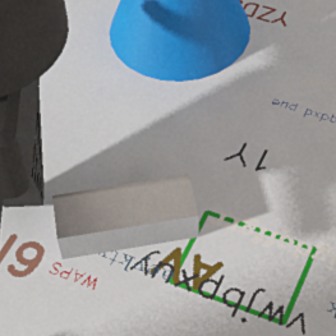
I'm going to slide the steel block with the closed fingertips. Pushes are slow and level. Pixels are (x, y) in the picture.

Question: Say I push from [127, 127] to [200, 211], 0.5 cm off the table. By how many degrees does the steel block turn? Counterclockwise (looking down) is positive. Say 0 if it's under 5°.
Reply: -33
